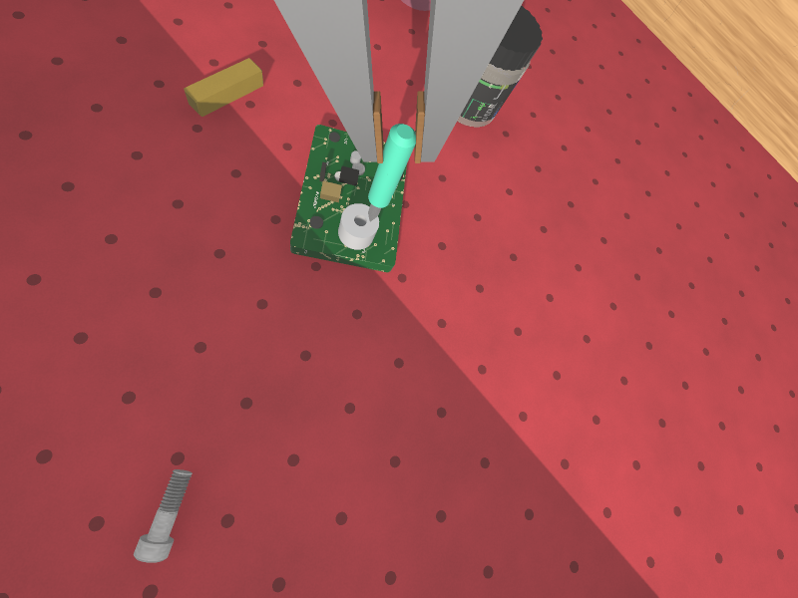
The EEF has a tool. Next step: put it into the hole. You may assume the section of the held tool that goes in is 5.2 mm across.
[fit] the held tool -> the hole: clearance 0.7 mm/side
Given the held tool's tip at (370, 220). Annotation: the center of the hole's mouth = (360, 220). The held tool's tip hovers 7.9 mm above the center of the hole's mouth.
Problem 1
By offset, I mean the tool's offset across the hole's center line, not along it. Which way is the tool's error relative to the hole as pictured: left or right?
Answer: Right

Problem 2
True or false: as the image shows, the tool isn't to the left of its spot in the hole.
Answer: True

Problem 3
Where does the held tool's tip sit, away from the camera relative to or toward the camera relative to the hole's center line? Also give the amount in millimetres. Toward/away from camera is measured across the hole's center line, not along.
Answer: Toward, 3 mm

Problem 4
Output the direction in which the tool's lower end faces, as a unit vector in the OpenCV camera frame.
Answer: [-0.26, 0.29, 0.92]

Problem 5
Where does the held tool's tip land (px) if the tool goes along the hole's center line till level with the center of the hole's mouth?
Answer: (367, 228)
